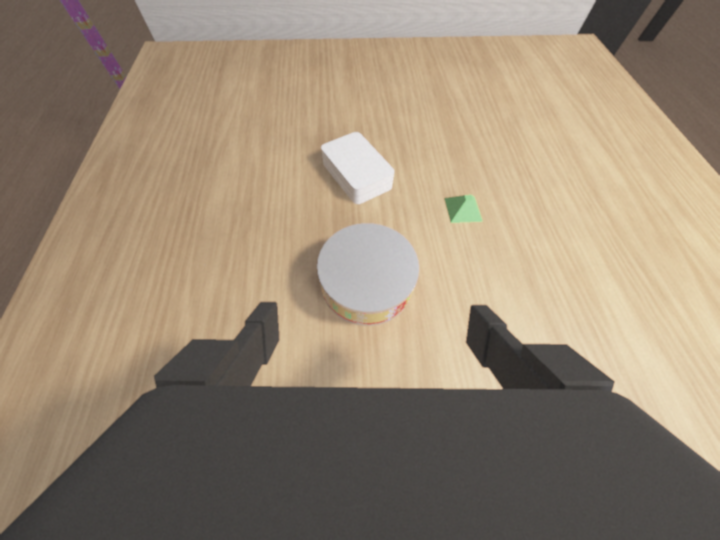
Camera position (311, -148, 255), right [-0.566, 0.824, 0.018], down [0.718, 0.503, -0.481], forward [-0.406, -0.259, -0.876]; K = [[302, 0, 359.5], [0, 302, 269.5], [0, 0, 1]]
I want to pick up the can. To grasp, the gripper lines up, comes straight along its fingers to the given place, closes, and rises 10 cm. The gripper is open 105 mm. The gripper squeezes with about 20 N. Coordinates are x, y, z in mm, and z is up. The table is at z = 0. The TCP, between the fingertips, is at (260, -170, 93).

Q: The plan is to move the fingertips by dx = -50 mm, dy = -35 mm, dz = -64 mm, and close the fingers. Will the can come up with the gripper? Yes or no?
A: Yes

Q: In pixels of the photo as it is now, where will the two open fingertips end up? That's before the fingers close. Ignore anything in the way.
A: (304, 277) and (429, 279)

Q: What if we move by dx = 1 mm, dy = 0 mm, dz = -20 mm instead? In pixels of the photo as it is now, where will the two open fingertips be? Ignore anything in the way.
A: (284, 333) and (456, 336)

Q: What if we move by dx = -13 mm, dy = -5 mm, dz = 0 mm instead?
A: (287, 299) and (468, 301)

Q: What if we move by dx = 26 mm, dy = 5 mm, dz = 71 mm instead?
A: (183, 320) and (521, 325)

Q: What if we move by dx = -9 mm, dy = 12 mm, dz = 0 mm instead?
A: (306, 320) and (494, 323)
